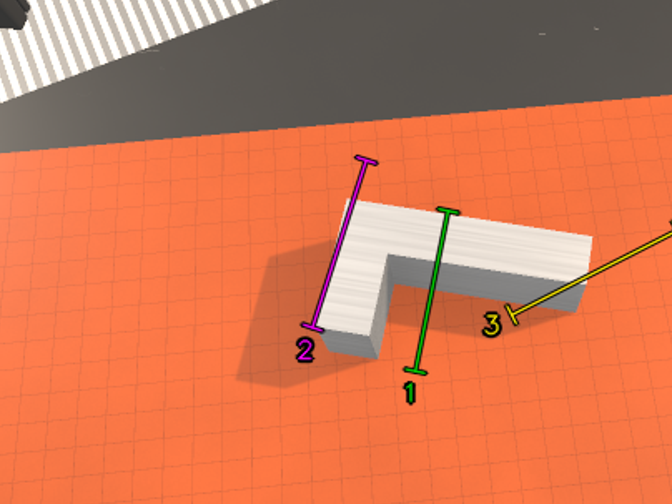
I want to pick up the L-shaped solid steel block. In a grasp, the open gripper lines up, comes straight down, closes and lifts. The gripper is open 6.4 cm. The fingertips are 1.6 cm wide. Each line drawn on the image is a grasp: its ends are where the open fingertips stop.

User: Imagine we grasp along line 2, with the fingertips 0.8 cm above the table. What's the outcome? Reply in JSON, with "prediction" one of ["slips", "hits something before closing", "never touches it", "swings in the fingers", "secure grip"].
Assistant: {"prediction": "hits something before closing"}
